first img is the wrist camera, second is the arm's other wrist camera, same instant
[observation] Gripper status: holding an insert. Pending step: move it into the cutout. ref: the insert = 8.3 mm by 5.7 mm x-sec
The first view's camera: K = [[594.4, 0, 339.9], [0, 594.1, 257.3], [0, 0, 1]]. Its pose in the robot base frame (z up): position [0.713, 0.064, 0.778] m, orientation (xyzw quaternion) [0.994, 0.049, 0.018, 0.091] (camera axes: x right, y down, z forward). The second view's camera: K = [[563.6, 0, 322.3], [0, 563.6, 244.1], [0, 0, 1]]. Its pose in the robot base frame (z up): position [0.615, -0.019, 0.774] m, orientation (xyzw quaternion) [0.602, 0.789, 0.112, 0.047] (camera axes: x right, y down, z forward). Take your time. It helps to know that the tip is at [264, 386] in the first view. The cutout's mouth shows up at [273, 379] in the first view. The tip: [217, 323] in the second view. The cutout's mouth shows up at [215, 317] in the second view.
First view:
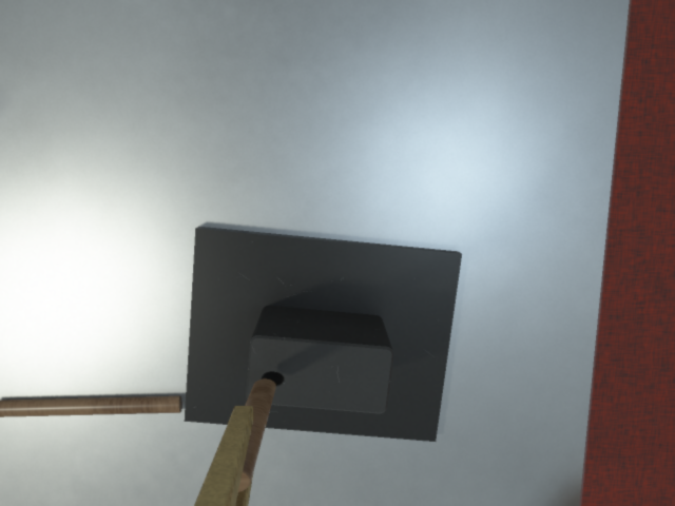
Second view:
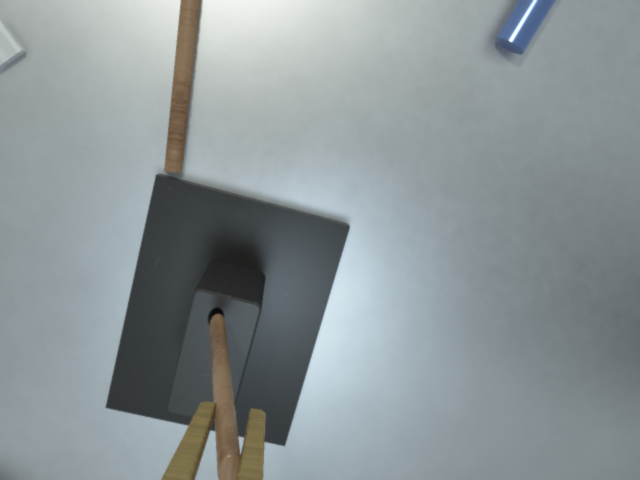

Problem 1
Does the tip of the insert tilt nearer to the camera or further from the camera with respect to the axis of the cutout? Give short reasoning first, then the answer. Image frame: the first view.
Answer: If it were straight, the insert would be seen about 23° from end-on
It's seen about 15° from end-on
Its rear end leans 23 - 15 = 8° nearer to the camera, so its tip points further from the camera
So: further
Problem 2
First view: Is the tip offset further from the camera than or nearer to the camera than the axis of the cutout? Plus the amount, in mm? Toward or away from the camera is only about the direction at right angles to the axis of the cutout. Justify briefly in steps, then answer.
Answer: The first view: tip at [264, 386], cutout at [273, 379]
The second view: tip at [217, 323], cutout at [215, 317]
Let g be the gap along the axis, d the offset away from the first view's camera, and s the offset to the right in the first view
s ≈ -2.4 mm
In the first view it looks 3.2 mm out along the axis: 0.38 g + 0.92 d + 0.01 s = 3.2
In the second view it looks 1.2 mm across the axis (right is positive): -1.0 d - 0.06 s = 1.2
Solving: g = 11.0 mm, d = -1.1 mm
So: nearer, 1.1 mm
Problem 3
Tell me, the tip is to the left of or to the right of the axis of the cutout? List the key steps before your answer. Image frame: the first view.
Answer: Tip at [264, 386], cutout at [273, 379]
Gap along the axis ≈ 11.1 mm
Pushed straight in, it lands at [267, 375]
Its miss has a component of 6.2 px to the left
Scale that way ≈ 2.59 px/mm
Offset = 6.2 / 2.59 = 2.4 mm
So: left
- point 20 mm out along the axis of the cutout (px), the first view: [268, 400]
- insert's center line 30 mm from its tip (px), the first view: [256, 409]
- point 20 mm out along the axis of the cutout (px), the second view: [209, 337]
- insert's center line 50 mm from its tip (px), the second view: [223, 391]
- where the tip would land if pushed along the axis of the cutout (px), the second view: [220, 313]
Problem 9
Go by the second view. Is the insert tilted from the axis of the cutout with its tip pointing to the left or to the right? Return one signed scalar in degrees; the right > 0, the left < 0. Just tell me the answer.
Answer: -9
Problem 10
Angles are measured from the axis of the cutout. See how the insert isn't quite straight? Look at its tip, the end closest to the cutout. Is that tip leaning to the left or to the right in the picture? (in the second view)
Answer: Left
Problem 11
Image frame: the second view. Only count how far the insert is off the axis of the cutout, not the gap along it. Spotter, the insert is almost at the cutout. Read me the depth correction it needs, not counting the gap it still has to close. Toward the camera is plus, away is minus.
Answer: -2.3 mm
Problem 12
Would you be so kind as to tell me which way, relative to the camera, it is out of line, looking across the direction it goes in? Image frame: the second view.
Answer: Toward the camera
